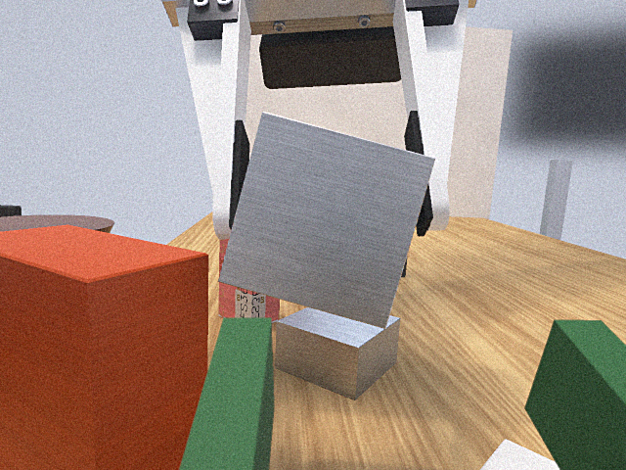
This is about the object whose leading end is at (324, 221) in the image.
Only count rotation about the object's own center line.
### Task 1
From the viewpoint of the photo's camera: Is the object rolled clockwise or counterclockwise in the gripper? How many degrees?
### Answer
Clockwise, 18°
